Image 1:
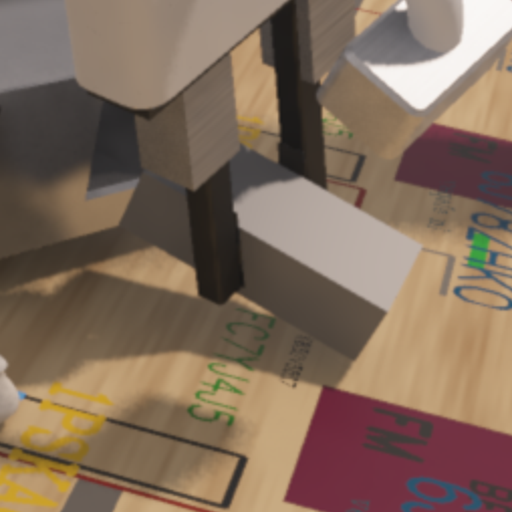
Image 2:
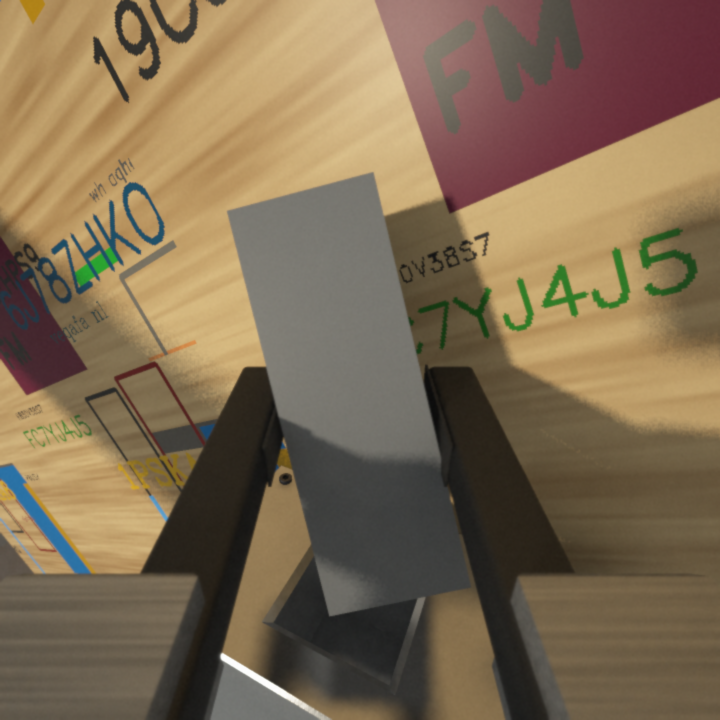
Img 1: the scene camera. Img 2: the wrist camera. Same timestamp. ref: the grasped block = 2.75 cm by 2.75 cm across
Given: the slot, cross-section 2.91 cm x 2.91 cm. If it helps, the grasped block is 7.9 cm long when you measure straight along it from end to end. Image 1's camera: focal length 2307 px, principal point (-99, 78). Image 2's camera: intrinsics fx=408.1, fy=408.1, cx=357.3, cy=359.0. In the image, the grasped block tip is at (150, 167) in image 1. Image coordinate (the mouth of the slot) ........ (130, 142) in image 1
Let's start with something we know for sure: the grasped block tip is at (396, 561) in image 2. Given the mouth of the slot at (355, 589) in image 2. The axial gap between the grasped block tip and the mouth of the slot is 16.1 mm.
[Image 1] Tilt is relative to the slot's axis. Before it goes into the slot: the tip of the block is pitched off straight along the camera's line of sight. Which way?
Toward the lens
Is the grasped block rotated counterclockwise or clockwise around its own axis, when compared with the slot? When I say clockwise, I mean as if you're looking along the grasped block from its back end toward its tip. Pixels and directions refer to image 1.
Counterclockwise
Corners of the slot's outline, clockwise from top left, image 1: (106, 104), (169, 90), (152, 178), (89, 194)
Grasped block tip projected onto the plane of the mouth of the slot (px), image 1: (110, 148)
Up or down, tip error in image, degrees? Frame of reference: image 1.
Up 4.1°
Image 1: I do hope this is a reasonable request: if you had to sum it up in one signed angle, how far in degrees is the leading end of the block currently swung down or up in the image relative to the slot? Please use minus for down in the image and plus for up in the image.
+4.1°
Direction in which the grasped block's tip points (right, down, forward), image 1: [-0.85, -0.49, 0.18]
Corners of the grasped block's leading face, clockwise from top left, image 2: (341, 543), (446, 520), (471, 587), (329, 616)
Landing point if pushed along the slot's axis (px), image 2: (390, 603)
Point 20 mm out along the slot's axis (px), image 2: (359, 536)
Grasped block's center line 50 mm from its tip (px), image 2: (343, 344)
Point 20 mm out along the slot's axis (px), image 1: (180, 165)
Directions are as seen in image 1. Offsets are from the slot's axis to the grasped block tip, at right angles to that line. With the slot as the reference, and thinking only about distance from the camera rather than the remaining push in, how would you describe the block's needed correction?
Further from the camera
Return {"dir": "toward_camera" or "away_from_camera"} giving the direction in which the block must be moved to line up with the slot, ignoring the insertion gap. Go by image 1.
{"dir": "away_from_camera"}
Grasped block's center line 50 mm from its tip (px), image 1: (300, 253)
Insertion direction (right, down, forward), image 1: [-0.68, -0.34, 0.65]
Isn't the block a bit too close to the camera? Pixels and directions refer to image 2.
Yes
